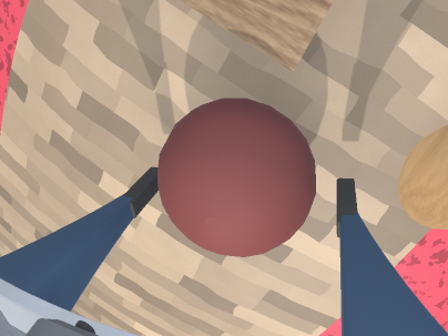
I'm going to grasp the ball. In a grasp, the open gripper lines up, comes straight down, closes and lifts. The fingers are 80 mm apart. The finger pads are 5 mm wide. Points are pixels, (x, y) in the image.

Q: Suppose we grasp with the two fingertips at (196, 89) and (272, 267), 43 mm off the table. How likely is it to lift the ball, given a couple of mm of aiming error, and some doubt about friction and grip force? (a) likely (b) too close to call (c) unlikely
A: b
